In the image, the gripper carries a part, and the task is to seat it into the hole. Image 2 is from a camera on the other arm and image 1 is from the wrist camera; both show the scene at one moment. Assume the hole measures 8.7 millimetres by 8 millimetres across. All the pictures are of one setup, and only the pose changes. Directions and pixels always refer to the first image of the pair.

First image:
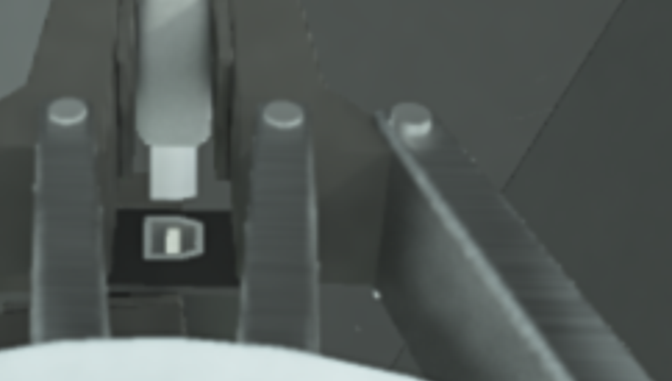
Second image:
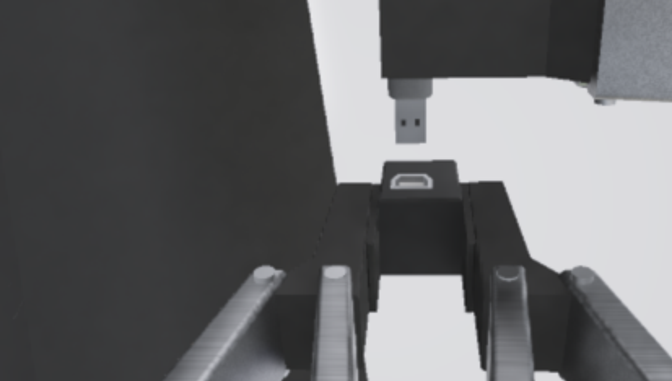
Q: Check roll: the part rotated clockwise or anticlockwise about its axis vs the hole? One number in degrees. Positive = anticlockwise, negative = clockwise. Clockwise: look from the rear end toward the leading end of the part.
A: 0

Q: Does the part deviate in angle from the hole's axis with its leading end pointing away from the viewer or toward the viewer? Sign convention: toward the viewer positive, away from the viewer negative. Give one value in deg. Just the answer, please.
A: 0

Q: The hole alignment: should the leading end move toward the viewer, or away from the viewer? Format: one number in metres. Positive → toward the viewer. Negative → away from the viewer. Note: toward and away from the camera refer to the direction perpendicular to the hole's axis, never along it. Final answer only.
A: 0.000

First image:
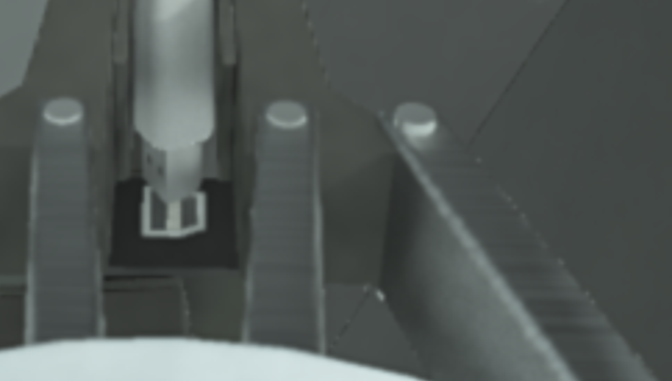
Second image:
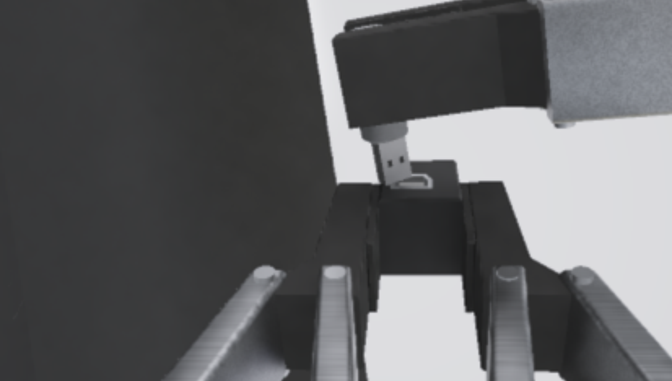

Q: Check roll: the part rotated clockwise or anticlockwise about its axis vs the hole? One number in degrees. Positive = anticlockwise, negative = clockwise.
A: 31

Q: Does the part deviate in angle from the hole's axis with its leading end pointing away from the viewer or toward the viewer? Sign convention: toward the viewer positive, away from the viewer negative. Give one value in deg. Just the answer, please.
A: 8

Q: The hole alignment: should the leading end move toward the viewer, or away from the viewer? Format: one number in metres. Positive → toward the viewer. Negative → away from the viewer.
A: 0.005

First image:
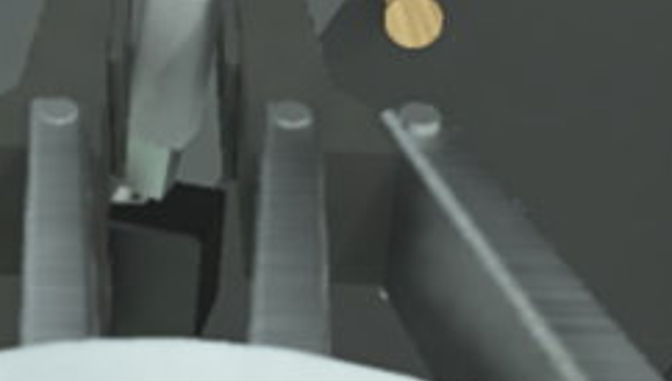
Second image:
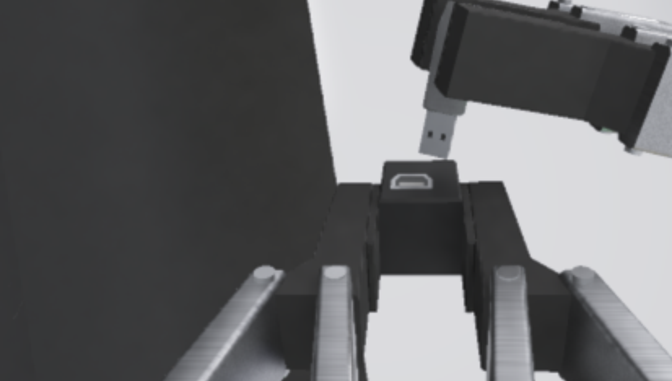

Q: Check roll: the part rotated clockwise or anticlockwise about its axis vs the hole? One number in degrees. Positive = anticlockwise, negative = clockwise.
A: -10

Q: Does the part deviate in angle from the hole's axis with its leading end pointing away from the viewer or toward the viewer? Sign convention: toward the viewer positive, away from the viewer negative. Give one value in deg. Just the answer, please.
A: -14

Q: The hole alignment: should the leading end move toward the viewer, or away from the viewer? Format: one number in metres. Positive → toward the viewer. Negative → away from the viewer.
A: -0.008

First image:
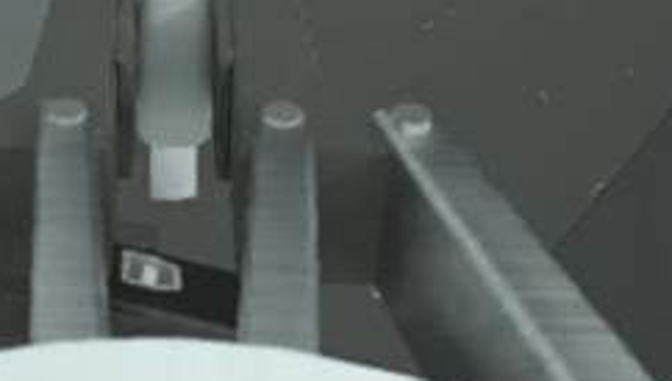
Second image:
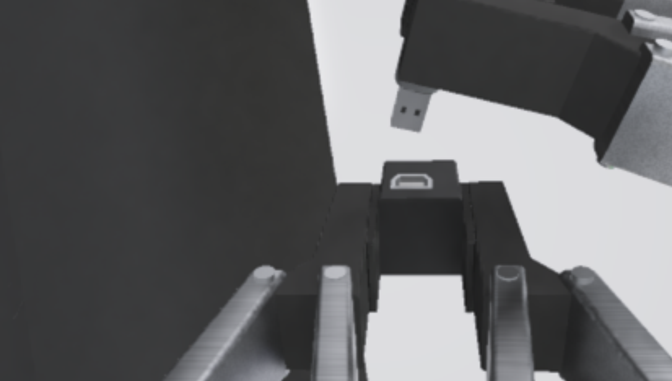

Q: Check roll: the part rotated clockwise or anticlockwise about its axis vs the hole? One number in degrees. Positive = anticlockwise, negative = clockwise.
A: 2

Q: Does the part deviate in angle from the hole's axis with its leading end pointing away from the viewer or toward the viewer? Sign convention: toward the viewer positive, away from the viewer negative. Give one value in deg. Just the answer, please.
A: -16

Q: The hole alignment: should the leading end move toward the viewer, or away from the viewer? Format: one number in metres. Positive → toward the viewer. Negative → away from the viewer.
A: 0.001
